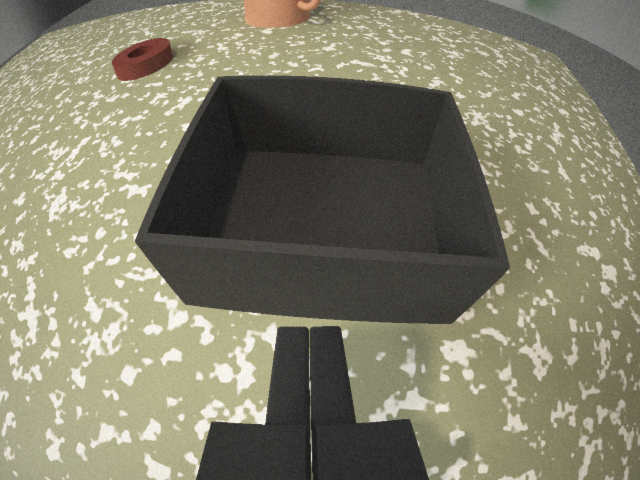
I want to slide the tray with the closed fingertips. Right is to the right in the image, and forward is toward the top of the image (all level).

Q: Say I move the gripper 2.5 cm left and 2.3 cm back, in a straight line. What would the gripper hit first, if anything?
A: Nothing

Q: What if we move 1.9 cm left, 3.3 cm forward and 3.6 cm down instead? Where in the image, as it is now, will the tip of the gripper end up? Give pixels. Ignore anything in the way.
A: [269, 294]

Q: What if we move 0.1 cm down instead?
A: [309, 346]

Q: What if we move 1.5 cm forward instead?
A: [309, 303]

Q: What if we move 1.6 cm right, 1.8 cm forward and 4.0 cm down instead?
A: [344, 330]

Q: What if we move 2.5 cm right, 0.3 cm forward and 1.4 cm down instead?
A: [377, 347]

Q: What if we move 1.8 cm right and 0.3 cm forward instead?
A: [366, 336]
